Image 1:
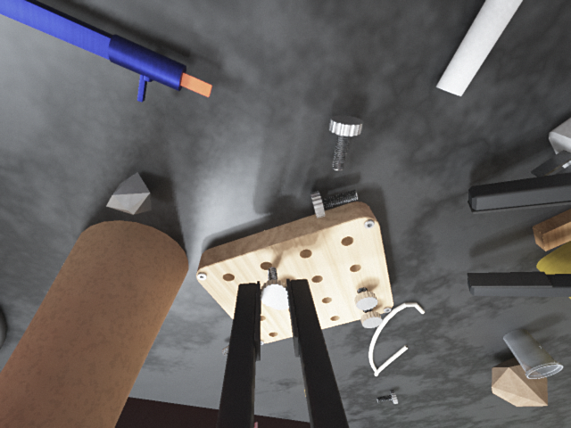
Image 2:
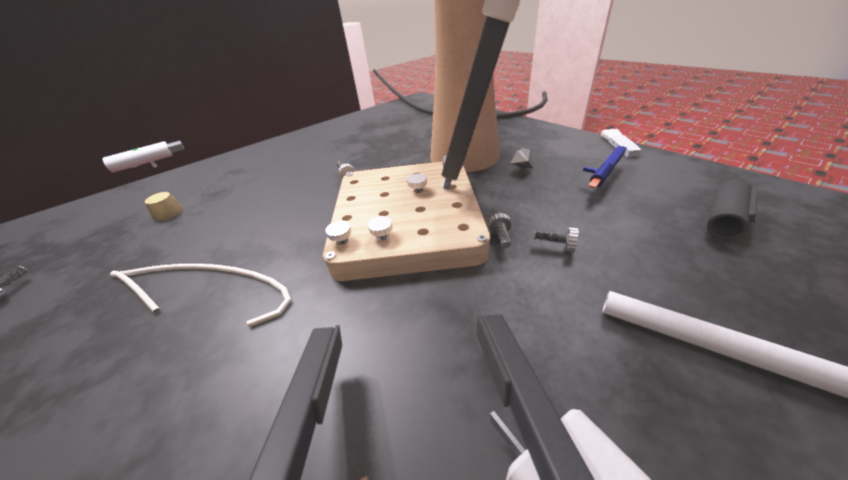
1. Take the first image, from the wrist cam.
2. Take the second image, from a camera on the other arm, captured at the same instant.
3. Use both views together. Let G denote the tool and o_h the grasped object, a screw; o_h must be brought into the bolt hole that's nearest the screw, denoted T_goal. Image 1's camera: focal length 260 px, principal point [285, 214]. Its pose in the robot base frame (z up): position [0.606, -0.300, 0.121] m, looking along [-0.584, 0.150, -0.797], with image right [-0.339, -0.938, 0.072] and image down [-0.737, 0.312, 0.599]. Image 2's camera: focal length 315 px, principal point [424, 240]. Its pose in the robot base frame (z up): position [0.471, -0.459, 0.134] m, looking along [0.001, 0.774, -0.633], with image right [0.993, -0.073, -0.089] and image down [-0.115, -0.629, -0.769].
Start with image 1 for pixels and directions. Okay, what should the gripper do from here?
Tilt the screw's back end 16° away from the camera, pivoting on its leading end. Shift the screw 0.003 m left and 0.004 m toward the camera. Then push it straight in.
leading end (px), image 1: [272, 270]
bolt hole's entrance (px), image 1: [266, 265]
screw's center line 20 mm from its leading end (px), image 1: [273, 291]
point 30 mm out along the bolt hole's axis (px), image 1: [267, 310]
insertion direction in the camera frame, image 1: [-0.07, -0.60, 0.80]
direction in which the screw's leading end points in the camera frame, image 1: [-0.09, -0.36, 0.93]
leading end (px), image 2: [445, 187]
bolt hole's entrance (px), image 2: [451, 186]
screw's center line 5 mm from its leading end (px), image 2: [447, 182]
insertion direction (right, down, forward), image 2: [0.09, 0.77, 0.63]
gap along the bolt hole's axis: 0.001 m
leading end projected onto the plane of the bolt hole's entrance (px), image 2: [445, 188]
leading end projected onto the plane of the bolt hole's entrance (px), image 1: [272, 269]
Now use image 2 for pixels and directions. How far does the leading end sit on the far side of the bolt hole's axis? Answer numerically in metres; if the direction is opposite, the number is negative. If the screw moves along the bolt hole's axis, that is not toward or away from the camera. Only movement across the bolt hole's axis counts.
-0.002
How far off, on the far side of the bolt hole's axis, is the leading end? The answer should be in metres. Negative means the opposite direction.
-0.002
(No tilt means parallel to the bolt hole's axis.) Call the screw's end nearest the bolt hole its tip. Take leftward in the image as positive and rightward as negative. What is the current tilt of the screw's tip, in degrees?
15°
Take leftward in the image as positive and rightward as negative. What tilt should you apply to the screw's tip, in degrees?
-15°
